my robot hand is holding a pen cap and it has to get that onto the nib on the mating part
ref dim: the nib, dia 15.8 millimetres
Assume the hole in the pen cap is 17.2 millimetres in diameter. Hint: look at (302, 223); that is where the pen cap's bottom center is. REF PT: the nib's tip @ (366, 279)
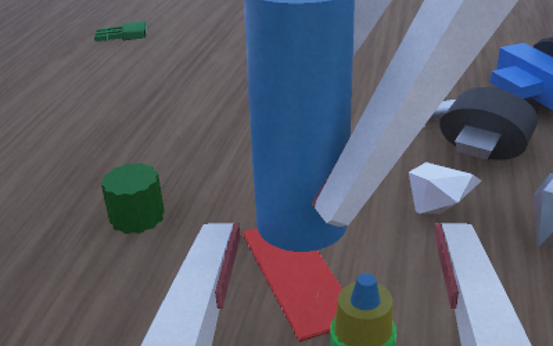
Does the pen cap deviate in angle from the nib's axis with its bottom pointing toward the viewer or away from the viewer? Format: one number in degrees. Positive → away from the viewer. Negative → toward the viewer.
0
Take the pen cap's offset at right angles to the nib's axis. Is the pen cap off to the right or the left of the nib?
It's off to the left.
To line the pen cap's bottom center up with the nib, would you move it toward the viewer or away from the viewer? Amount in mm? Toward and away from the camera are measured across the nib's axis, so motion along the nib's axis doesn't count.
7.6 mm away
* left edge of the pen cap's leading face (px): (257, 222)
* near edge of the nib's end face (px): (366, 285)
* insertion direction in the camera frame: [-0.02, 0.81, 0.59]
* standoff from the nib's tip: 23.0 mm
